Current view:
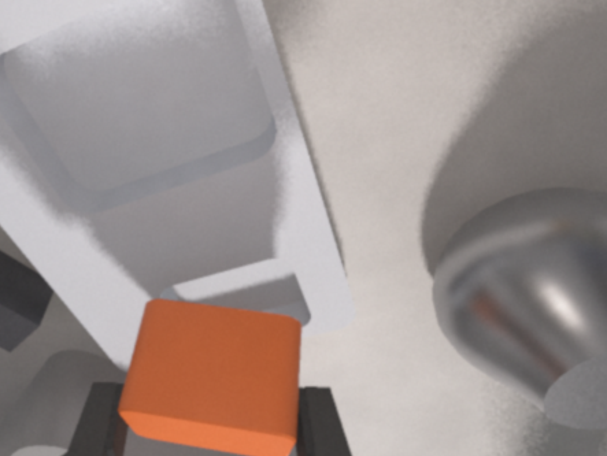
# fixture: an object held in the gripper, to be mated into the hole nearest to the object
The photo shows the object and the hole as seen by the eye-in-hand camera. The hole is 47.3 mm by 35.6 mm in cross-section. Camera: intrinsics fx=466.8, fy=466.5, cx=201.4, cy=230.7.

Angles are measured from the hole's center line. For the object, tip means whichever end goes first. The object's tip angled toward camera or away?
toward

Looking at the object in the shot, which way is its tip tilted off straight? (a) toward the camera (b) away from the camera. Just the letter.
a

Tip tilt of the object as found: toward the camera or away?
As found, the tip is tilted 18° toward the camera.

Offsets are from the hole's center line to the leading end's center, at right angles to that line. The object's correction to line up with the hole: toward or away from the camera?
Away

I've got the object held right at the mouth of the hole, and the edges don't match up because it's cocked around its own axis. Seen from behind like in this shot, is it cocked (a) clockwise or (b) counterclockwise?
a

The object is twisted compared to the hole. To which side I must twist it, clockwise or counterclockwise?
Counterclockwise

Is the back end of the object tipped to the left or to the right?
left

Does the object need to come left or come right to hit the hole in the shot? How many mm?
Right, 4.6 mm

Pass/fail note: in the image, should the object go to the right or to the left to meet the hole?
To the right

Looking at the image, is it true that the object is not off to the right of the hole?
Yes
